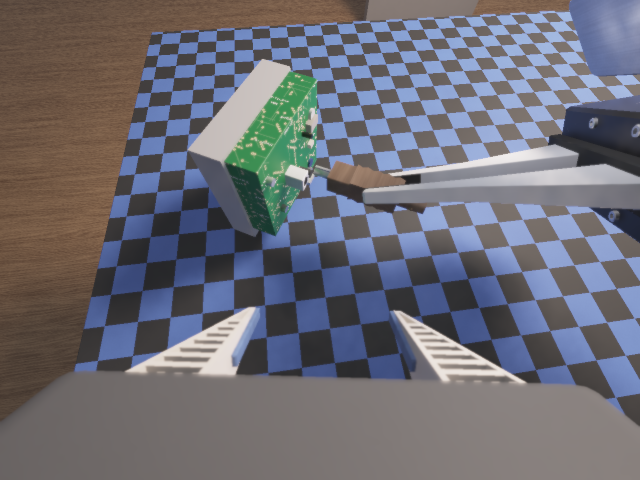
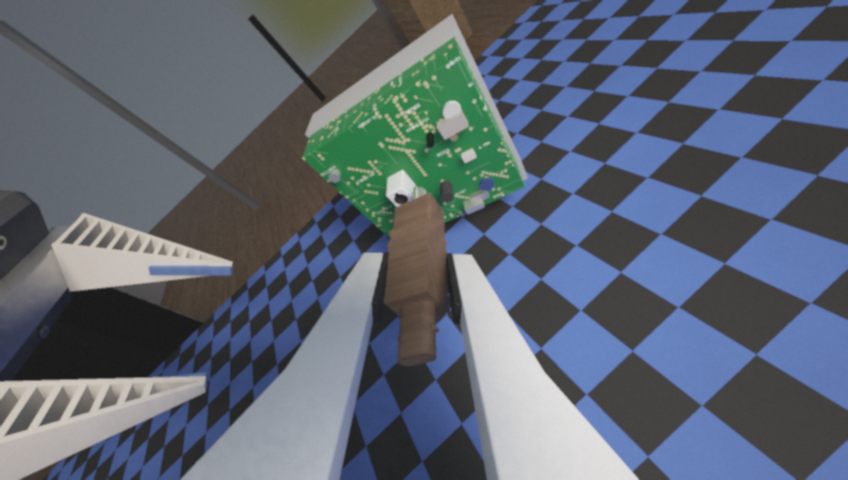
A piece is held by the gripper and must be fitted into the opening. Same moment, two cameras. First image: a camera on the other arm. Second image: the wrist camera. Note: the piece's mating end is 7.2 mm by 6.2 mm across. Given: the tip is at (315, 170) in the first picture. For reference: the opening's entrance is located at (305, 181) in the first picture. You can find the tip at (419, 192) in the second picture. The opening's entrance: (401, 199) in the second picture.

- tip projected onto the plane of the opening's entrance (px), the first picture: (311, 169)
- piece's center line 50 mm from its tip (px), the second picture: (417, 291)
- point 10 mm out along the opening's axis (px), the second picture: (400, 215)
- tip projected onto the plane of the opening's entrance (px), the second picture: (419, 189)
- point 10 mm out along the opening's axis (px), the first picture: (320, 186)
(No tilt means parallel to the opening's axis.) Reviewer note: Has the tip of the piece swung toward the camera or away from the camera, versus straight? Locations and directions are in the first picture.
The tip has swung 2° away from the camera.
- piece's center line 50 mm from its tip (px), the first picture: (389, 194)
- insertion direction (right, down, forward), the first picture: [-0.93, -0.35, 0.15]
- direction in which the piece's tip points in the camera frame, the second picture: [0.00, -0.74, 0.67]
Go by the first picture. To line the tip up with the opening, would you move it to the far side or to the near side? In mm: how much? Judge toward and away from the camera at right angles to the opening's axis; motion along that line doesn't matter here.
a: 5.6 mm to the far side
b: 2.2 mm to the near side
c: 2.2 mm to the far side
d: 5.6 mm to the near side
d
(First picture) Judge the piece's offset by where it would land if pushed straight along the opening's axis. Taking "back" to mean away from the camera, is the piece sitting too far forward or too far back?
too far back
